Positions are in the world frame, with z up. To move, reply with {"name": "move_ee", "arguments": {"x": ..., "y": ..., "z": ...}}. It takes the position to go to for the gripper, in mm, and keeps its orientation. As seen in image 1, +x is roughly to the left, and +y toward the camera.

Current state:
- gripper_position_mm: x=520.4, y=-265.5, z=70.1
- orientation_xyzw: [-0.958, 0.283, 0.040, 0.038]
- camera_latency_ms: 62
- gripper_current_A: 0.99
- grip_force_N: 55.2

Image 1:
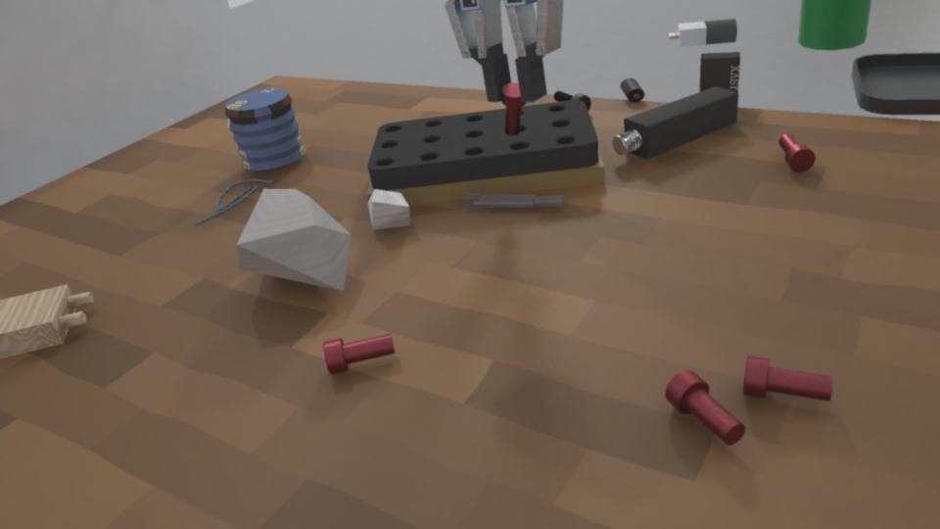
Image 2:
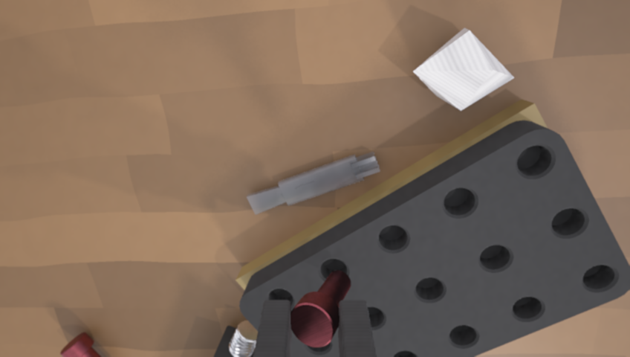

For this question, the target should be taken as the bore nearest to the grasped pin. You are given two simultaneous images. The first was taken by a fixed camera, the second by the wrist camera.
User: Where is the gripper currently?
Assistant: x=520.4, y=-265.5, z=70.1
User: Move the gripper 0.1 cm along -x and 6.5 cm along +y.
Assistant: {"name": "move_ee", "arguments": {"x": 519.4, "y": -200.5, "z": 70.1}}
